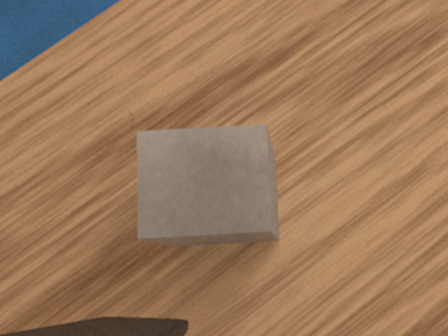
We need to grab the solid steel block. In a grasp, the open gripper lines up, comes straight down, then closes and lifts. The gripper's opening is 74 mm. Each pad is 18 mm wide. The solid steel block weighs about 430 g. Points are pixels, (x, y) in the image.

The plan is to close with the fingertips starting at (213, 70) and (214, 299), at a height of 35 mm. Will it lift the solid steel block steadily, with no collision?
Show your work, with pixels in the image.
Way in: clear.
The fingers overlap it by 7 mm from their tips.
Width at the pads: 32 mm
Once gripped, the pads press on it head-on.
Weight: about 430 g
Center of mass: (215, 191), 2 mm horizontally from the middle of where it's gripped
The pads can hold that.
Answer: Yes
